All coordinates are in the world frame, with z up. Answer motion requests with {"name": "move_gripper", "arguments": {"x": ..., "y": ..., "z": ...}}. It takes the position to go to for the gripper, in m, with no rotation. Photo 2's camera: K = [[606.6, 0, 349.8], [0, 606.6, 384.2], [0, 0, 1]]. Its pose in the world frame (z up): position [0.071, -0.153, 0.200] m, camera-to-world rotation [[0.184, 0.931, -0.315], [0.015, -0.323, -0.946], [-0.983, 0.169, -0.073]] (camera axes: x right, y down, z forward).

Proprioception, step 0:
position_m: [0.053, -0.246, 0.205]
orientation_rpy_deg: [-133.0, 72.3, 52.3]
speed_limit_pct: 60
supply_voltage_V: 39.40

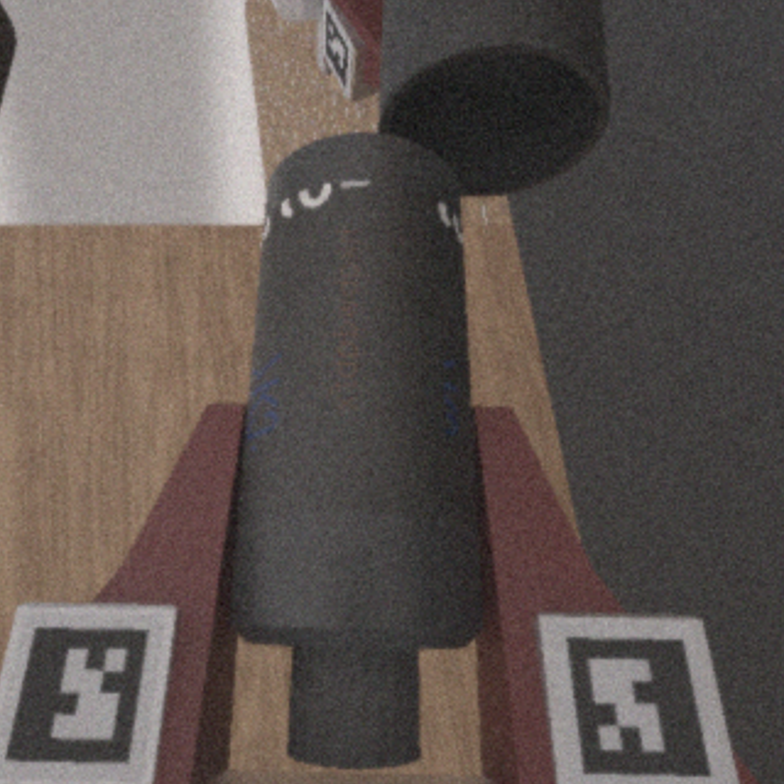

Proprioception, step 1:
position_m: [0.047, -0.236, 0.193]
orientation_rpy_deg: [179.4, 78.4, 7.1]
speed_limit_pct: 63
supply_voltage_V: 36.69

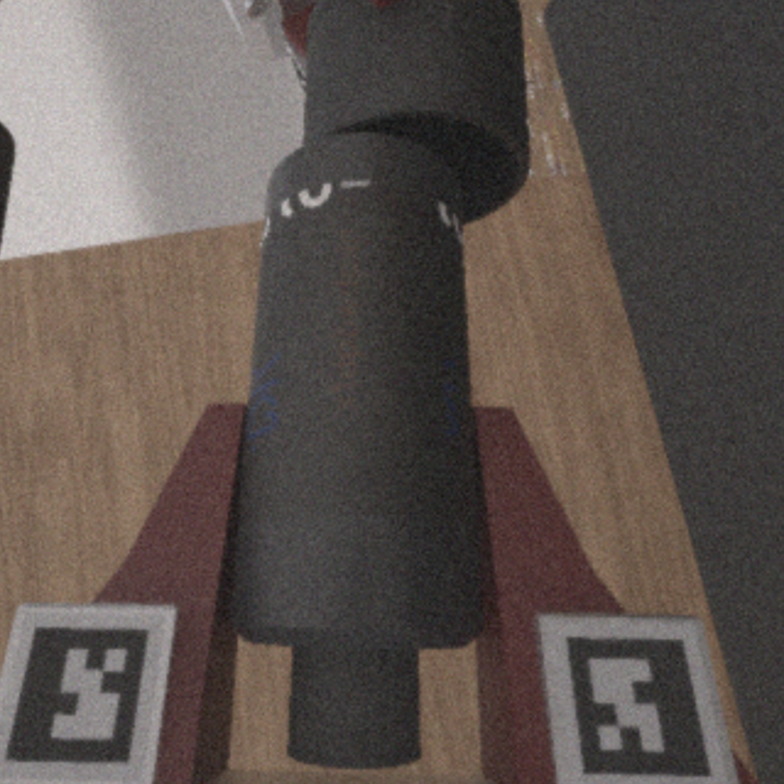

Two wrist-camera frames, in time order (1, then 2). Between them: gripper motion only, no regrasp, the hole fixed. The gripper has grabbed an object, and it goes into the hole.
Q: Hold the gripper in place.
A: {"name": "move_gripper", "arguments": {"x": 0.047, "y": -0.236, "z": 0.193}}

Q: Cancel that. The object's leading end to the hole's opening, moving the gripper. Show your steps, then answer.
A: Now at [0.047, -0.236, 0.193]
Move by [0.000, 0.000, -0.009]
x: 0.047 + 0.000 = 0.047
y: -0.236 + 0.000 = -0.236
z: 0.193 - 0.009 = 0.184
Answer: {"name": "move_gripper", "arguments": {"x": 0.047, "y": -0.236, "z": 0.184}}

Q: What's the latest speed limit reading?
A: 63%

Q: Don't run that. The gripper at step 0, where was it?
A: [0.053, -0.246, 0.205]
